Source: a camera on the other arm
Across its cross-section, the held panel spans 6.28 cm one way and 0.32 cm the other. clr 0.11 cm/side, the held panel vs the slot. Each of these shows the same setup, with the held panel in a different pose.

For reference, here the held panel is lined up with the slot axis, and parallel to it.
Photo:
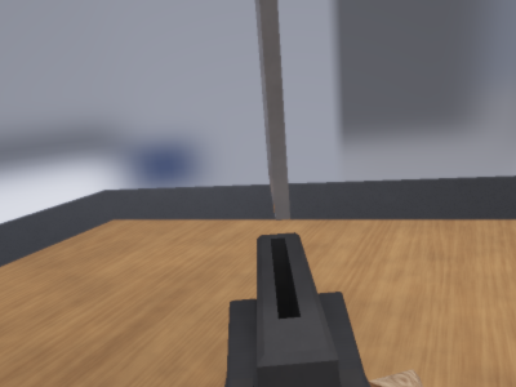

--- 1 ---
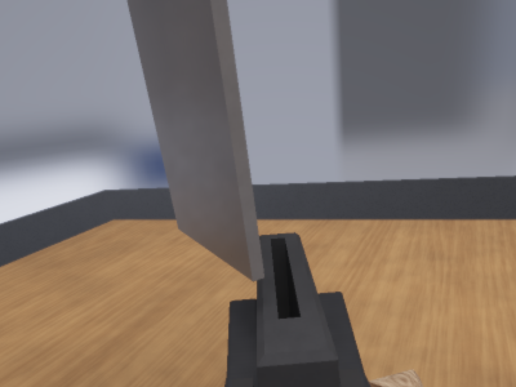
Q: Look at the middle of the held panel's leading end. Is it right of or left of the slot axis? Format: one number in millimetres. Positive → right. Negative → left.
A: -20

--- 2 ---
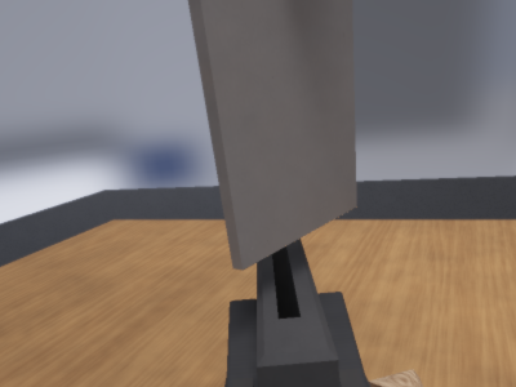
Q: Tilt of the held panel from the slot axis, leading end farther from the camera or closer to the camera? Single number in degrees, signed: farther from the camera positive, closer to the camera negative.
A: 0
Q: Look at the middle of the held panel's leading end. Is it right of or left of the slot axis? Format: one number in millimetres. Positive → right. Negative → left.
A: +8

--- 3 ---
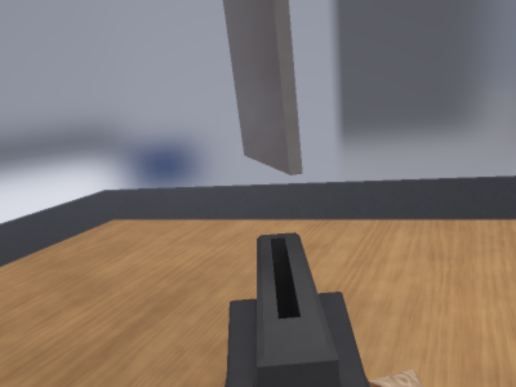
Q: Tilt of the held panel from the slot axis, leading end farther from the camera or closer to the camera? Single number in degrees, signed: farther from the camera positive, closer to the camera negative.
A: -1
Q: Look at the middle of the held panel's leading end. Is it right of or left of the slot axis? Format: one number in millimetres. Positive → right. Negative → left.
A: -2

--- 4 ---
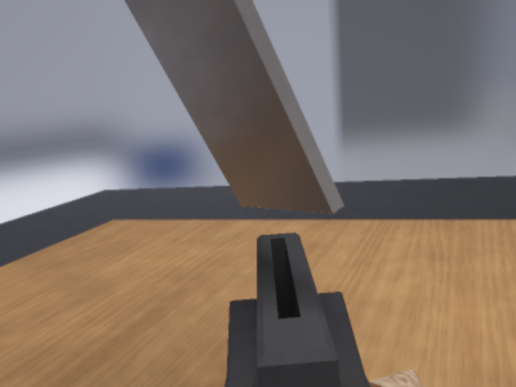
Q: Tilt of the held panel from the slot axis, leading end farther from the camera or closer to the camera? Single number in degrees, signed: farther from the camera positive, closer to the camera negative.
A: +1
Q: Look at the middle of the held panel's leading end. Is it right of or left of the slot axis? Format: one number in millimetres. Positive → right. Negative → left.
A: +1

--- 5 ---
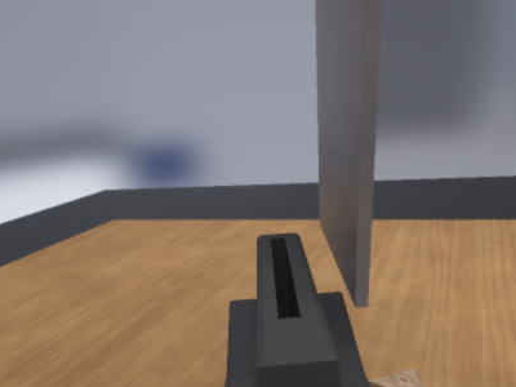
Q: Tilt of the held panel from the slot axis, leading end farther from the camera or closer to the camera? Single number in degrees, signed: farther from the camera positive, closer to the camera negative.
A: +3
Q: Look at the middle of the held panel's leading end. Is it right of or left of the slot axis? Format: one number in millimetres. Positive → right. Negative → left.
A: +18

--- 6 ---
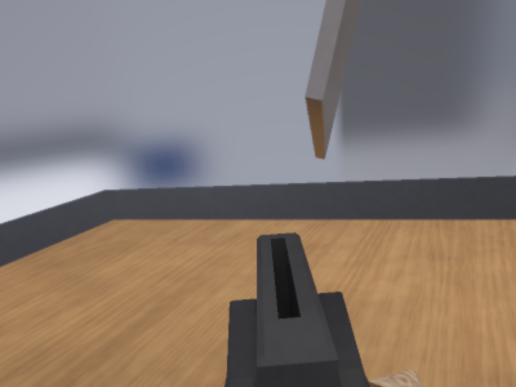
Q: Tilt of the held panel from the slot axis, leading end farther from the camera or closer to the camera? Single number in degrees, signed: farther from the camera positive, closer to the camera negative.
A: -15
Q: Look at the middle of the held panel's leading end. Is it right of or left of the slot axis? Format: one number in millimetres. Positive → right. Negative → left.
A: +12

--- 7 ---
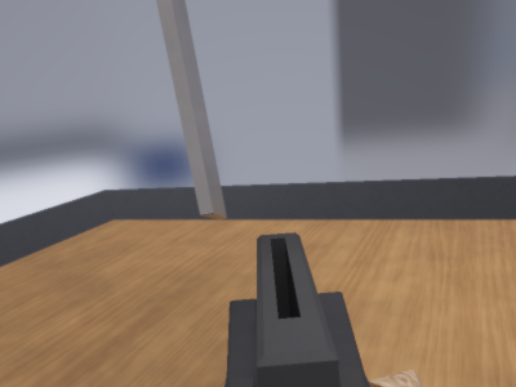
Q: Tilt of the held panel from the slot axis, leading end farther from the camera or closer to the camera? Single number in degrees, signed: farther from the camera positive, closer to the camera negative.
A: -15
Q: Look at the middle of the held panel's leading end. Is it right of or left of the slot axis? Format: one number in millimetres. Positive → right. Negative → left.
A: -19
